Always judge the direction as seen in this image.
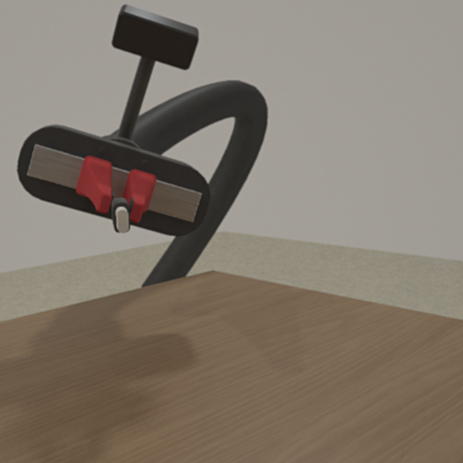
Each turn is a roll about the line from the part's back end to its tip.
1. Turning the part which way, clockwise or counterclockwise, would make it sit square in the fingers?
Clockwise
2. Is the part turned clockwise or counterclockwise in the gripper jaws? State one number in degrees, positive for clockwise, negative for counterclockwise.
-19
